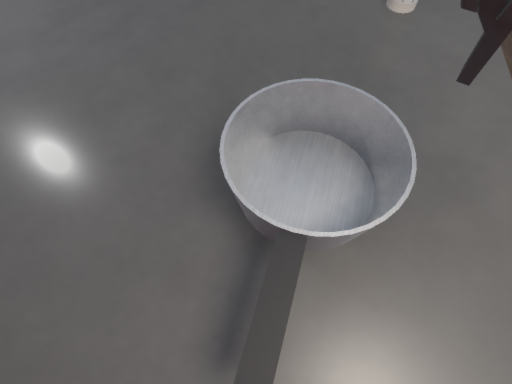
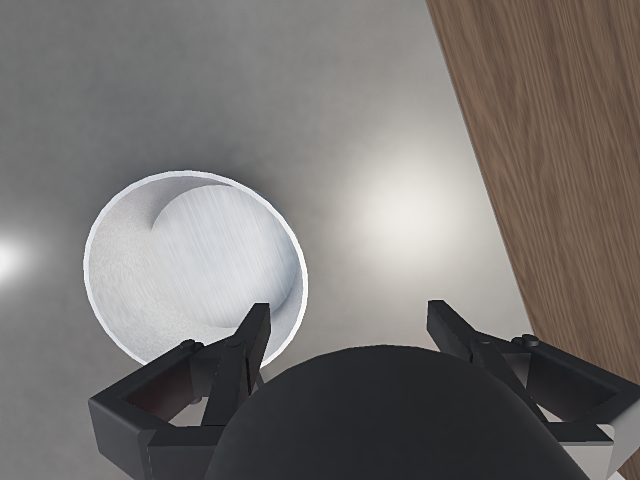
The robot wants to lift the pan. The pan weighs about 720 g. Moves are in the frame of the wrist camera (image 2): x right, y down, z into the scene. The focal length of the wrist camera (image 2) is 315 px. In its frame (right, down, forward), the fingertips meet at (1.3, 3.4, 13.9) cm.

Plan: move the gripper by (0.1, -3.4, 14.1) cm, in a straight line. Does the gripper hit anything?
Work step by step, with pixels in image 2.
Path of the gripper's tip: (348, 316) to (335, 240)
Height above the table: 15.3 cm to 0.7 cm
After 11.1 cm, a finger hits the pan at (292, 242).
Answer: Yes.

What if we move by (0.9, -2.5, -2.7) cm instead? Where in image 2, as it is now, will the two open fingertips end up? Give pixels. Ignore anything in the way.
(283, 267) and (478, 264)

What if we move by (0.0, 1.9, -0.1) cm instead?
(270, 362) and (427, 360)

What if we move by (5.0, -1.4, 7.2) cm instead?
(362, 270) and (466, 268)
